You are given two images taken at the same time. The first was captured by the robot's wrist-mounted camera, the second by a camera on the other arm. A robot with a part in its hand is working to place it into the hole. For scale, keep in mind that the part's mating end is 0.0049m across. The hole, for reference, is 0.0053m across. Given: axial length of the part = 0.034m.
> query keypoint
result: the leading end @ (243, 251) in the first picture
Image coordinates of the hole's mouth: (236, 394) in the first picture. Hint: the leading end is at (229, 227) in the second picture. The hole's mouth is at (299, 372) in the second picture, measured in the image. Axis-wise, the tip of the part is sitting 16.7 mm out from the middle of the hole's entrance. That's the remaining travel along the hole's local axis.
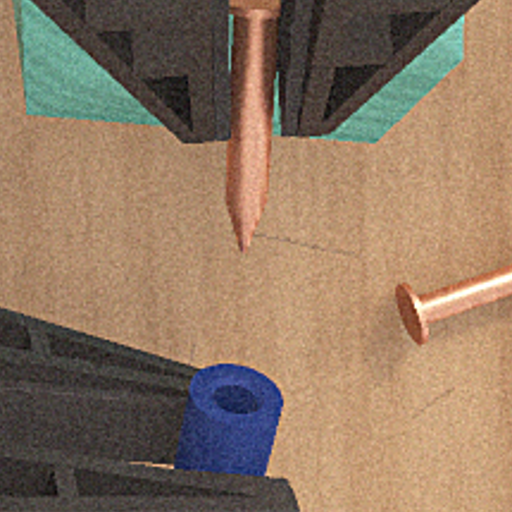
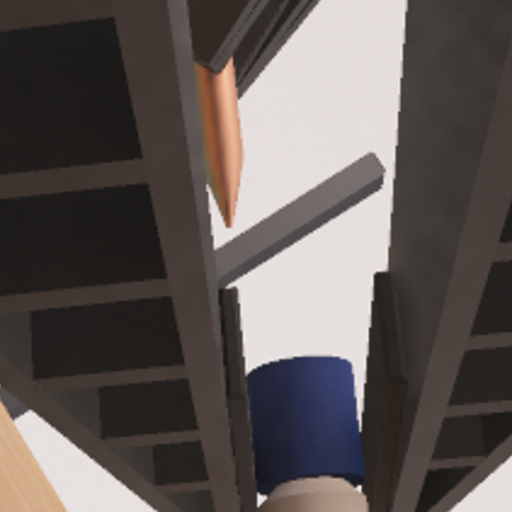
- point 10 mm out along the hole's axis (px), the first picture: (251, 328)
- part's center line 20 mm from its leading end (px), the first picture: (251, 100)
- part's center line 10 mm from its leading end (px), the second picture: (218, 136)
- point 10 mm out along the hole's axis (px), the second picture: (290, 282)
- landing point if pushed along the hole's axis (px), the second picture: (243, 376)
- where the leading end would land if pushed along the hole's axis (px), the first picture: (219, 362)

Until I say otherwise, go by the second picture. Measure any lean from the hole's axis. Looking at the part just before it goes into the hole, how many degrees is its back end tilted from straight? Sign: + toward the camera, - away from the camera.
+7°

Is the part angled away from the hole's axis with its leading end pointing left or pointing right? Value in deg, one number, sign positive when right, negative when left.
1

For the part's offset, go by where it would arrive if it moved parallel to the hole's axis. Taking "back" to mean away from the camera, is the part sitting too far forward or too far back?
too far forward

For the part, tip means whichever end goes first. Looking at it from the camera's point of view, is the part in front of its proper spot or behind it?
front
